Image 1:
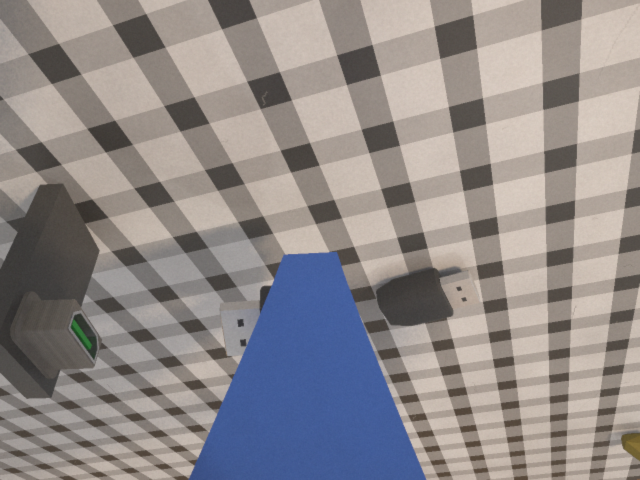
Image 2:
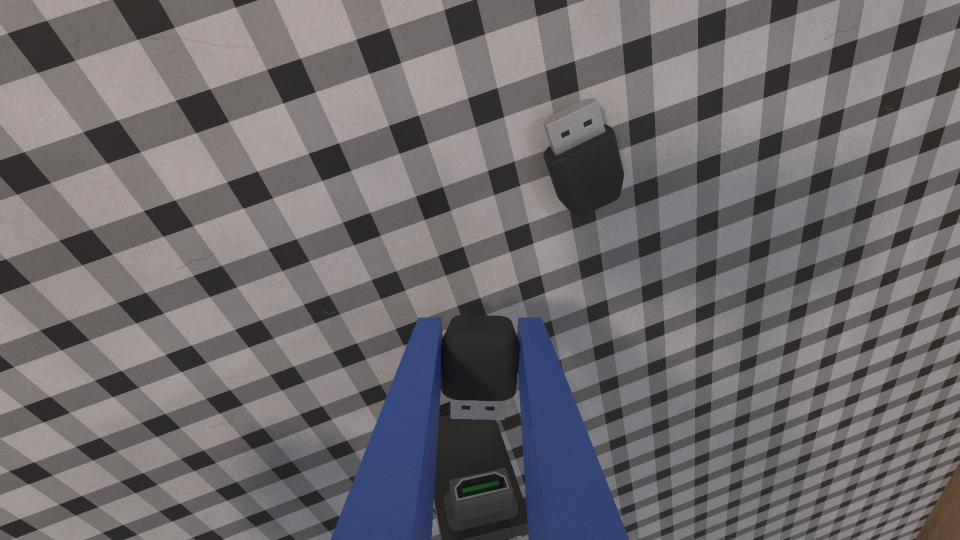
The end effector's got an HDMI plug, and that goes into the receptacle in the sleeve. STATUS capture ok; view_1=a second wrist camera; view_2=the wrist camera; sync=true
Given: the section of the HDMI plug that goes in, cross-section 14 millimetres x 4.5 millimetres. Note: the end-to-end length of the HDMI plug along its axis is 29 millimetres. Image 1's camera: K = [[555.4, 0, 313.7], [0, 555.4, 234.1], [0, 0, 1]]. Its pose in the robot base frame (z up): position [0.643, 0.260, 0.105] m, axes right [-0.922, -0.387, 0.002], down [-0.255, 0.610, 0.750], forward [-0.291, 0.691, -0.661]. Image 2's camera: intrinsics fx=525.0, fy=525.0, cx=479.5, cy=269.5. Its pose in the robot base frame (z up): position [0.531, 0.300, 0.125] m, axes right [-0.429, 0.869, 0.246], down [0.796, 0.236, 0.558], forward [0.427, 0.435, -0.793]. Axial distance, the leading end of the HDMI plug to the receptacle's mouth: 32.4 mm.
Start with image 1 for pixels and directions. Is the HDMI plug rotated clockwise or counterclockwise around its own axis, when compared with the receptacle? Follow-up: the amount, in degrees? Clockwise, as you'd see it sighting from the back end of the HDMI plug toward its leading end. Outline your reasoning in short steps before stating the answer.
Across its leading end, its midline runs from [219, 304] to [226, 349]
Matched to the receptacle, that would run from [219, 310] to [227, 343]
So it's rolled about 14° clockwise
Answer: clockwise, 14 deg
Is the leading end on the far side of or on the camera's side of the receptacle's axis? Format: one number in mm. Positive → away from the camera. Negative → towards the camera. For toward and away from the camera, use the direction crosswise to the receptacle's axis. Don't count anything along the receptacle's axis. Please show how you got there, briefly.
Image 1: leading end at [223, 327], receptacle at [85, 334]
Image 2: leading end at [477, 413], receptacle at [480, 485]
Let g be the gap along the axis, d the offset away from image 1's camera, and s the offset downward in image 1
s ≈ -0.6 mm
In image 1 it looks 29.0 mm out along the axis: 0.91 g + 0.42 d = 29.0
In image 2 it looks -1.0 mm across the axis (right is positive): 0.68 d + 0.73 s = -1.0
Solving: g = 32.2 mm, d = -0.8 mm
Answer: -0.8
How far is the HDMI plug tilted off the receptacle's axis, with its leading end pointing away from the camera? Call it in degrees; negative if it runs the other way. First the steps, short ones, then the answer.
If it were straight, the HDMI plug would be seen about 78° from end-on
It's seen about 83° from end-on
Its back end leans 83 - 78 = 5° away from the camera, so its leading end points towards the camera
Answer: -5
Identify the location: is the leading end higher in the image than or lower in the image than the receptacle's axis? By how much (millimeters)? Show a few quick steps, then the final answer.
Leading end at [223, 327], receptacle at [85, 334]
Gap along the axis ≈ 32.4 mm
Pushed straight in, it lands at [84, 332]
Its miss has a component of 2.8 px up in the image
Scale that way ≈ 4.4 px/mm
Offset = 2.8 / 4.4 = 0.6 mm
Answer: higher, 0.6 mm
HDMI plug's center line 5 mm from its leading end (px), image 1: [245, 325]
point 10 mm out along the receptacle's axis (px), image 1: [128, 333]
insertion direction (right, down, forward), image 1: [-1.00, 0.04, 0.04]
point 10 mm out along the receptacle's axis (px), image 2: [480, 464]
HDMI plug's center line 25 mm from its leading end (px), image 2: [480, 337]
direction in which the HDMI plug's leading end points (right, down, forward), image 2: [-0.04, 0.87, 0.50]
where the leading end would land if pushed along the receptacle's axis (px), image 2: [477, 485]
